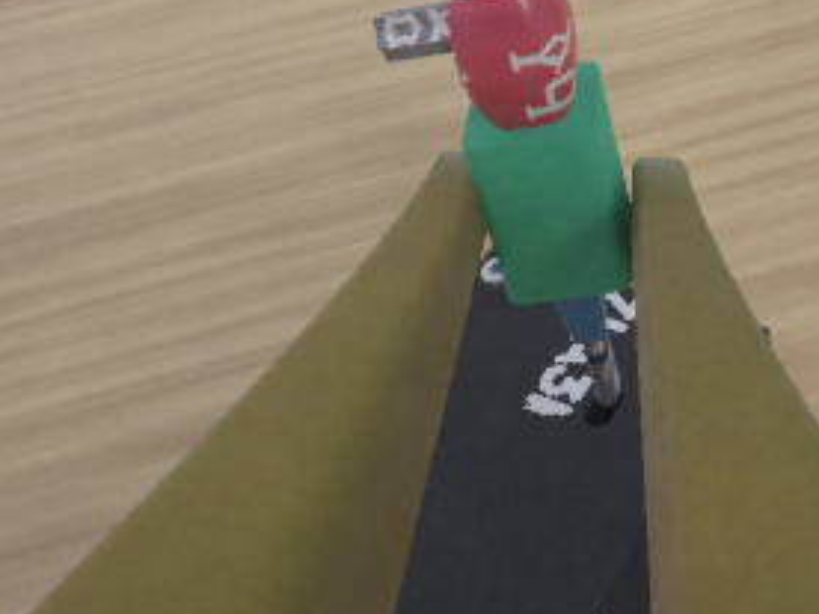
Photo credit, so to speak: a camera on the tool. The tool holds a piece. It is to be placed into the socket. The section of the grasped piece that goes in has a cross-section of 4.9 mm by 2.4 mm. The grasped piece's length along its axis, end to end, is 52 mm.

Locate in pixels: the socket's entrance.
[603, 406]

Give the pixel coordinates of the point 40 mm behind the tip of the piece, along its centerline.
[527, 86]

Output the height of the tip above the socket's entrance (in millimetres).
5 mm

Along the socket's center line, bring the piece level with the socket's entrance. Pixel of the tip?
[615, 421]

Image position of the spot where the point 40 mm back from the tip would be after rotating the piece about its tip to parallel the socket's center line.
[544, 90]

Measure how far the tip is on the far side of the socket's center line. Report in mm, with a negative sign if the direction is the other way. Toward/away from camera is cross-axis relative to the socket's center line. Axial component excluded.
-2

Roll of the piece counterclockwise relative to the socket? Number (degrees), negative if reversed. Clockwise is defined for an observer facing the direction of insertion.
28

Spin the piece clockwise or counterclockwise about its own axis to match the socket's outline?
Clockwise

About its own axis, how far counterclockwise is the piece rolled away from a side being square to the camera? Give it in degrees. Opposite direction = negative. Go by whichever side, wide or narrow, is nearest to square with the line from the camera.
-13

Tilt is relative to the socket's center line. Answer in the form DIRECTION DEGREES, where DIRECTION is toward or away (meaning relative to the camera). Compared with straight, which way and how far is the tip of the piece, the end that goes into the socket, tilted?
toward 2

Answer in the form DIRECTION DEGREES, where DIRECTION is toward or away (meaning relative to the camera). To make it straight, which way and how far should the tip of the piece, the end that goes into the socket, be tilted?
away 2

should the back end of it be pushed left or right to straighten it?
right

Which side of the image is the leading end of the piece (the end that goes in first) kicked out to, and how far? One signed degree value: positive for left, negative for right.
-2°
